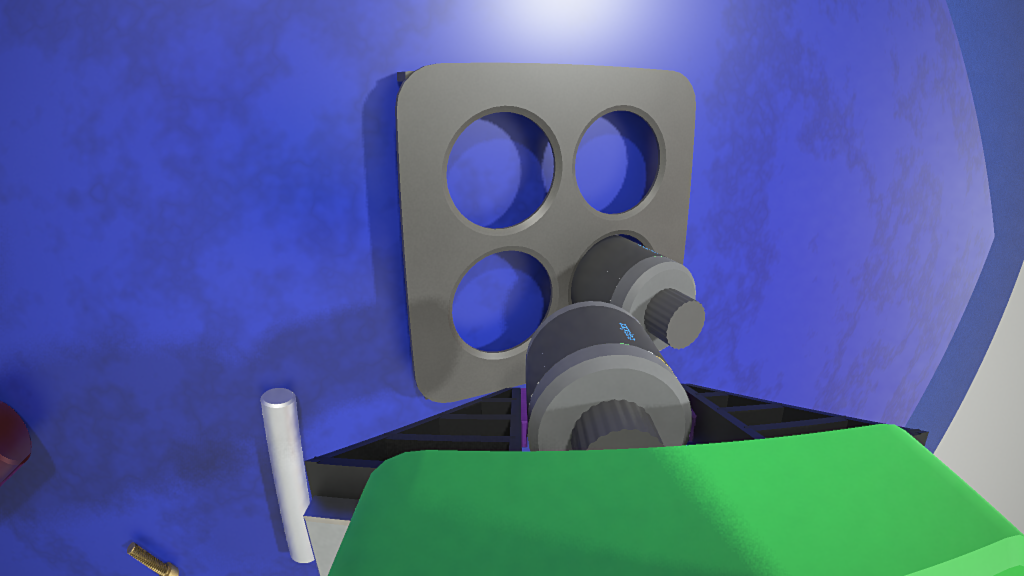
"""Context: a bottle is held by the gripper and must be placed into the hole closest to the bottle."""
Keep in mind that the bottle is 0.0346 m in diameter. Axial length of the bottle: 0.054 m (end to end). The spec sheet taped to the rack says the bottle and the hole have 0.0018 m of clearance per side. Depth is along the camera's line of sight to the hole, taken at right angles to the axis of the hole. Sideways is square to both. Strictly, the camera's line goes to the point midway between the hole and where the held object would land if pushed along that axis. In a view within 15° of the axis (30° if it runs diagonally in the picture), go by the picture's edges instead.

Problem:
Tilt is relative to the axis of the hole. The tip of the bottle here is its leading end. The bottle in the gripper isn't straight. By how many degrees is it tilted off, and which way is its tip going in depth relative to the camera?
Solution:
24°, tip away from the camera
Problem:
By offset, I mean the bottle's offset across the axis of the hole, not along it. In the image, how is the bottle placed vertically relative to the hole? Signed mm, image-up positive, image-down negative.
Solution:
+3.6 mm
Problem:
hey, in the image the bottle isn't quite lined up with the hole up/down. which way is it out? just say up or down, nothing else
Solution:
up
